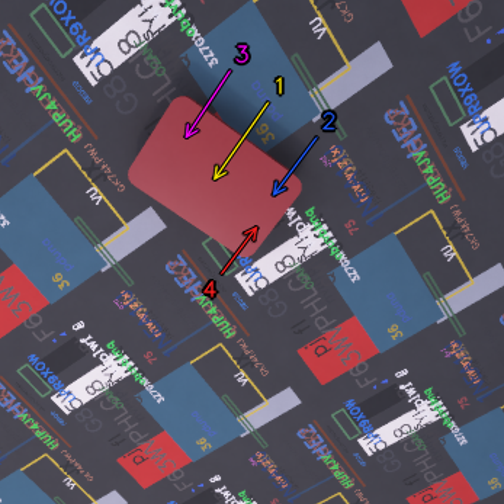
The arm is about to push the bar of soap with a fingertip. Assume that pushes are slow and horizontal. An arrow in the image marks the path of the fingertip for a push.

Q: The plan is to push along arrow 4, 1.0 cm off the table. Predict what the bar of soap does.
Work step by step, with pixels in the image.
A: The push goes from [221, 273] to [256, 227].
In the image, it goes mostly up.
The center of mass is at [214, 177].
The push's line passes right of the center of mass.
Pushing up, right of the center of mass, turns it counterclockwise.
Answer: It slides, and turns counterclockwise by about 20° (seen from above).
